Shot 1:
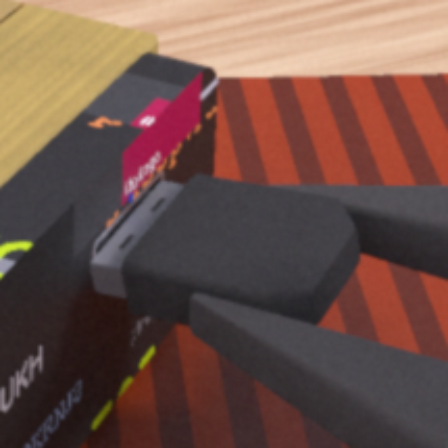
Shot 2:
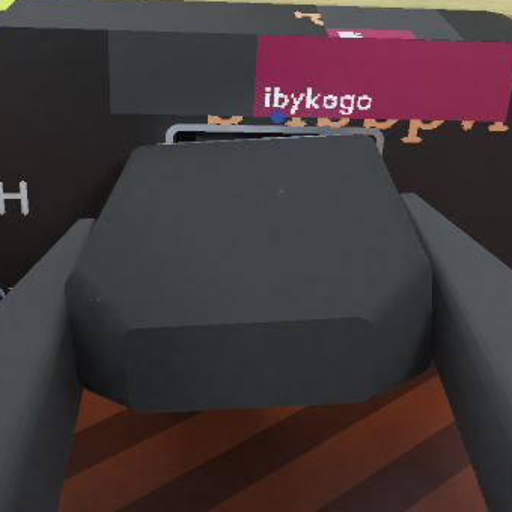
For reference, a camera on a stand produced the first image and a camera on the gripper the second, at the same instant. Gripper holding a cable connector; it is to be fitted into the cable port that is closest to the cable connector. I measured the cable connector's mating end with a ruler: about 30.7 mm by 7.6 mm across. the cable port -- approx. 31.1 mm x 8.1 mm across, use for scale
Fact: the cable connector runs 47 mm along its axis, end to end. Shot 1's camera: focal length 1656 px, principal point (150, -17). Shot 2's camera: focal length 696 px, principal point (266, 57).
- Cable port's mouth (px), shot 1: (129, 224)
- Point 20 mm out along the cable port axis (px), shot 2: (286, 234)
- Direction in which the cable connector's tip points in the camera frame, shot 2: [0.00, -0.23, 0.97]
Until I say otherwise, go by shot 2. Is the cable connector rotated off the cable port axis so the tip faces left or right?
Right
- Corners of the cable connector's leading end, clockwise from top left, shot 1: (161, 179), (166, 208), (95, 293), (88, 263)
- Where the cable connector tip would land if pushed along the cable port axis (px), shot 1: (122, 232)
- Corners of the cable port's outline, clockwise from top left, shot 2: (173, 130), (377, 134), (371, 179), (173, 176)
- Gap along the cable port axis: 1.4 mm
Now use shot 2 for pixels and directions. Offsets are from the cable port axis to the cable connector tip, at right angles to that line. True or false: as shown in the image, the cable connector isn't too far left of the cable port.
False
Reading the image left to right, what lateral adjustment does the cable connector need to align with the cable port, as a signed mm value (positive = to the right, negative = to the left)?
+3.0 mm
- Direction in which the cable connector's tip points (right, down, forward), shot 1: [-0.86, -0.09, 0.50]
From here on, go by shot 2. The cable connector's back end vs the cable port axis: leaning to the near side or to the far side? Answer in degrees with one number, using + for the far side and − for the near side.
-9.0
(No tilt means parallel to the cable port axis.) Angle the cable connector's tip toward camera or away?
toward
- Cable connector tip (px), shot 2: (255, 161)
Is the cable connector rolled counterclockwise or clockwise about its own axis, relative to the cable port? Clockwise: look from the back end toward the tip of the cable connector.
Counterclockwise
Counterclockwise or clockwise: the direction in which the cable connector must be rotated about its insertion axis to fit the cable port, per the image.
clockwise
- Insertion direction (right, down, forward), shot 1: [-0.90, -0.21, 0.38]
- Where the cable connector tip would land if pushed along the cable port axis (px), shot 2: (255, 156)
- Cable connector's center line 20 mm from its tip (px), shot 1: (213, 251)
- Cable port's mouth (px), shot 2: (274, 155)
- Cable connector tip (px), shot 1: (129, 234)
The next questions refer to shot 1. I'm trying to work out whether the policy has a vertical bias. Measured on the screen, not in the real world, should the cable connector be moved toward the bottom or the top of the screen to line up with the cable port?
Top
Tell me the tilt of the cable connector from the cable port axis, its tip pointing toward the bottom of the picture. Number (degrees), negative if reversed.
+4.5
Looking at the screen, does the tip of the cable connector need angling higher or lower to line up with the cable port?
Higher
